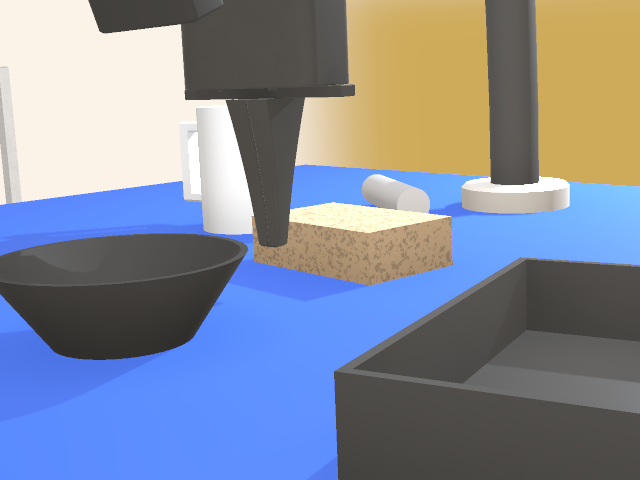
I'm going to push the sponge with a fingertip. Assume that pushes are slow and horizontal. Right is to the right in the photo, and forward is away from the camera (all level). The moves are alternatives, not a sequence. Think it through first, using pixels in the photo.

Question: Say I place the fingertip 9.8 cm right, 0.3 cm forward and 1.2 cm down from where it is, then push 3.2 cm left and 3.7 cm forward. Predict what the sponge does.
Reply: Center of mass: [349, 239]
Path: [448, 259] to [386, 249]
The line of the push goes through the center of mass.
That leaves almost no lever to turn it.
Answer: It slides along with almost no turn.

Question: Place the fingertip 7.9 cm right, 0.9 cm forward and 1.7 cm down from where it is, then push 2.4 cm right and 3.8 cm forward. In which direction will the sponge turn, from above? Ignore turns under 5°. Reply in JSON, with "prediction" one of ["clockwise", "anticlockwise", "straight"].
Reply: Center of mass: [349, 239]
Path: [414, 266] to [447, 252]
Looking along the push, its line passes 5.9 cm right of the center of mass.
Pushing on the right turns it counterclockwise.
Answer: {"prediction": "anticlockwise"}

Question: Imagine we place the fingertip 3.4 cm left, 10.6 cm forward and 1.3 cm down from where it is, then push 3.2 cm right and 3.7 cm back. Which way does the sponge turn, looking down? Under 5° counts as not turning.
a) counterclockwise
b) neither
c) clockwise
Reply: Center of mass: [349, 239]
Path: [230, 237] to [276, 245]
Looking along the push, its line passes 3.2 cm right of the center of mass.
Pushing on the right turns it counterclockwise.
Answer: a

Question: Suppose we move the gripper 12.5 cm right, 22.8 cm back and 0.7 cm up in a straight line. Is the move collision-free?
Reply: Path of the gripper's tip: [273, 245] to [632, 341]
Height above the table: 2.5 cm to 3.2 cm
After 17.1 cm, a finger hits the tray at [480, 281].
Answer: No.

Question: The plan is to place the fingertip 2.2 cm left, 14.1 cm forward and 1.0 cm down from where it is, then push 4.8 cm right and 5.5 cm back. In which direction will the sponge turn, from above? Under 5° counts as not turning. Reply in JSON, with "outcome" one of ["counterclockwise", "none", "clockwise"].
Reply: Center of mass: [349, 239]
Path: [252, 223] to [319, 234]
The line of the push goes through the center of mass.
That leaves almost no lever to turn it.
Answer: {"outcome": "none"}
